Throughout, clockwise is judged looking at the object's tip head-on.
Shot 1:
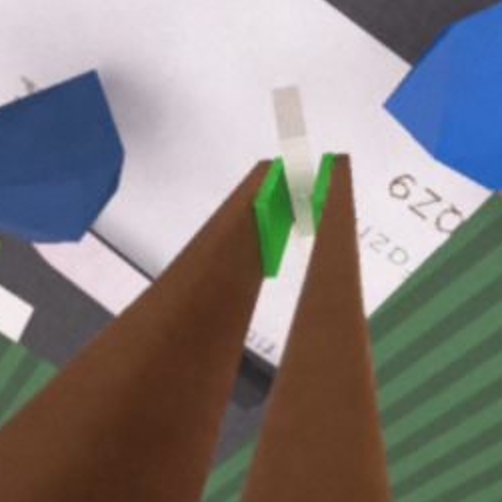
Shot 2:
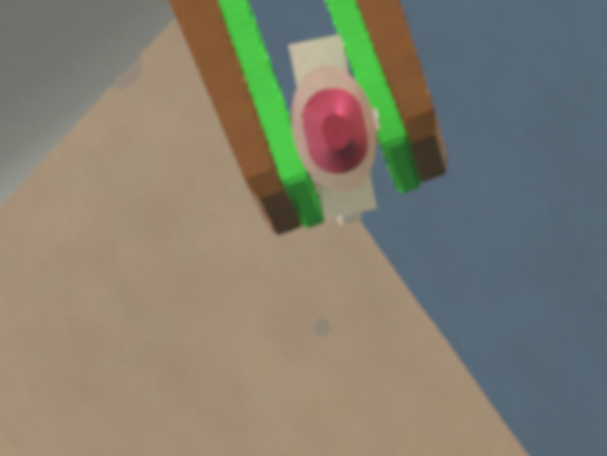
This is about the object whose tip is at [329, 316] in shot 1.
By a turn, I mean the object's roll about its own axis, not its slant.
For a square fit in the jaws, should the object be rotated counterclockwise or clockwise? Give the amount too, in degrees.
Counterclockwise, 9 degrees
